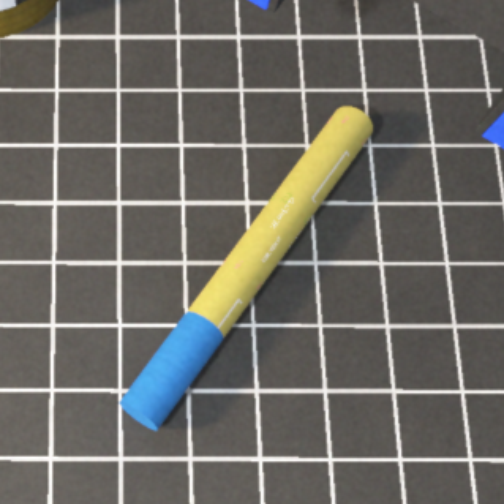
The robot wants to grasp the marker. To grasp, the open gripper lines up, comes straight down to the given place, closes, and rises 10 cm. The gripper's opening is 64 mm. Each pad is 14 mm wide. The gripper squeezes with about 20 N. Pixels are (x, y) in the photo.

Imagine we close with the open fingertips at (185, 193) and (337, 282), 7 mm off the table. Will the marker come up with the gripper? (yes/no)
yes
